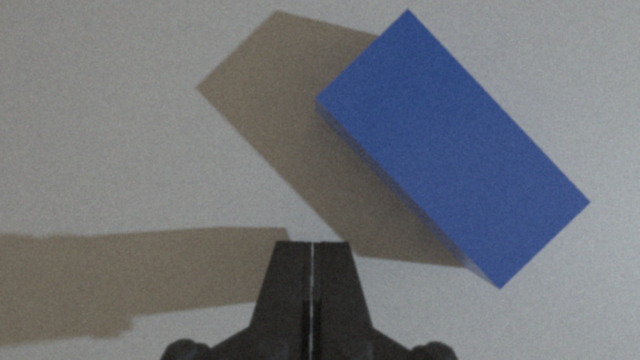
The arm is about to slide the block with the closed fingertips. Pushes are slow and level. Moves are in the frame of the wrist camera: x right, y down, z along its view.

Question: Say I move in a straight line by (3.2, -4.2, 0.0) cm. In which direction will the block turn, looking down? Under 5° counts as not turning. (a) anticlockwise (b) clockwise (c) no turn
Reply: b

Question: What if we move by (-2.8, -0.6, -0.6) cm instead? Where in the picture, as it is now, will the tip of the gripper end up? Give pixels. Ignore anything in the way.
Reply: (211, 258)

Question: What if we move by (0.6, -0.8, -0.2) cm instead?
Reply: (334, 246)
